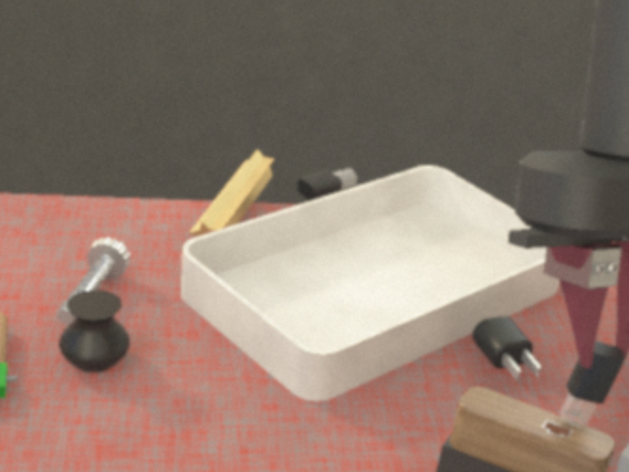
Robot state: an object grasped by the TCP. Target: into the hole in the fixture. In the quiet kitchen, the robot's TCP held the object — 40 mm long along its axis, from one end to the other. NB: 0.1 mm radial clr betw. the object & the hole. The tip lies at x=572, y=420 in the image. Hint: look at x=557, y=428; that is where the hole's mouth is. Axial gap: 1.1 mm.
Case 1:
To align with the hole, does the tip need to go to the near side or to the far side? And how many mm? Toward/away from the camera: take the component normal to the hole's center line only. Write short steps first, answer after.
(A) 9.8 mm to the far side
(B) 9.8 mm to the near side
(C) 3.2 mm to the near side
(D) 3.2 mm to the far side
Tip at x=572, y=420, hole at x=557, y=428
Gap along the axis ≈ 1.1 mm
Pushed straight in, it lands at x=571, y=422
Its miss has a component of 10.4 px to the far side
Scale that way ≈ 1.06 px/mm
Offset = 10.4 / 1.06 = 9.8 mm
Answer: B
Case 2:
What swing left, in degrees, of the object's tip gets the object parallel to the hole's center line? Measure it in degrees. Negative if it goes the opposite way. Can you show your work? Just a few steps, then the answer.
Tip at x=572, y=420
30 mm back along its center line: x=597, y=367
If it were straight, that would be at x=588, y=363
The difference has a component of 9.9 px right
At about 2.25 px/mm, that's 9.9 / 2.25 = 4.4 mm
Its tail end leans asin(4.4 / 30) = 8° that way, so its tip points left
Answer: -8
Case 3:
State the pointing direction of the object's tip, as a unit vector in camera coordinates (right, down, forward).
[-0.33, 0.86, 0.39]
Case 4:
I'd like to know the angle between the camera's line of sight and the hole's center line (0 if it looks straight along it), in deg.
61°
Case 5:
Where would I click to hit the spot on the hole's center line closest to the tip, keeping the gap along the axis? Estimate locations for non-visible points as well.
x=558, y=426
